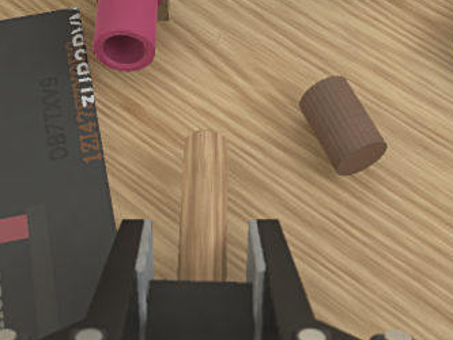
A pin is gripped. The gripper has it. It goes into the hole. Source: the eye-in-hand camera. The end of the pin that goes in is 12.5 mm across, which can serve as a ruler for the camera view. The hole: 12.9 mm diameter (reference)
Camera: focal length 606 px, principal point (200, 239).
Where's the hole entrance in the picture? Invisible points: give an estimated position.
(124, 52)

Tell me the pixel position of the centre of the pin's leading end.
(206, 138)

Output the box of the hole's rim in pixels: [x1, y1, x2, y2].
[102, 37, 145, 66]

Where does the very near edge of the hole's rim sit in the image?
(123, 37)

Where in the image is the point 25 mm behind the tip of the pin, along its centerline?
(203, 217)

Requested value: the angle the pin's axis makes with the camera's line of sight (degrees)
56

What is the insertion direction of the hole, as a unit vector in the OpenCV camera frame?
[0.01, -0.91, 0.41]

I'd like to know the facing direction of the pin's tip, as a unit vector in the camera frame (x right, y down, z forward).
[0.03, -0.91, 0.41]

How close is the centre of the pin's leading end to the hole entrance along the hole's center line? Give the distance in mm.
31.2 mm

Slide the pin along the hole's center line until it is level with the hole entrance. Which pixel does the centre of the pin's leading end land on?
(207, 52)

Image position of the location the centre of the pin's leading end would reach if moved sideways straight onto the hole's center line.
(117, 137)

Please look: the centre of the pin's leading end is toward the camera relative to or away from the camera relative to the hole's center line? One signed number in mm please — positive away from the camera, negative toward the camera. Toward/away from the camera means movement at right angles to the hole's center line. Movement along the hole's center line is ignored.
-2.2

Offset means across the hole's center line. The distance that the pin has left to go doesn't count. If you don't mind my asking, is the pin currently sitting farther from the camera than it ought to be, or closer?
closer

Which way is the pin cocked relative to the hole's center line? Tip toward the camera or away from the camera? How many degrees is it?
0°

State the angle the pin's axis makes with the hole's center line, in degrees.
1
